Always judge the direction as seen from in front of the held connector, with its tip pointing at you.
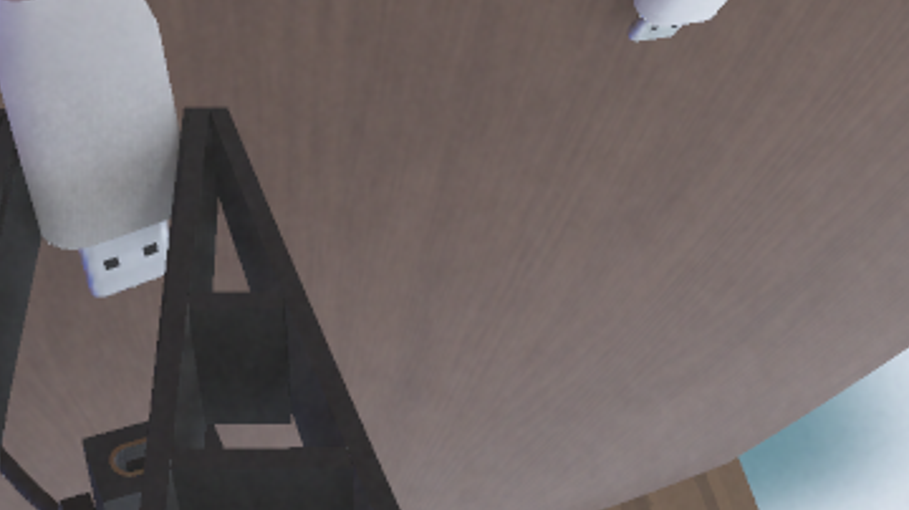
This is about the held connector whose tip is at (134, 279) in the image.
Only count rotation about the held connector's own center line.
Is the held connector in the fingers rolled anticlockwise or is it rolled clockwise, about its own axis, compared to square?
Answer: clockwise
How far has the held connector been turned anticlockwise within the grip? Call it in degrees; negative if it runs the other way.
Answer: -26
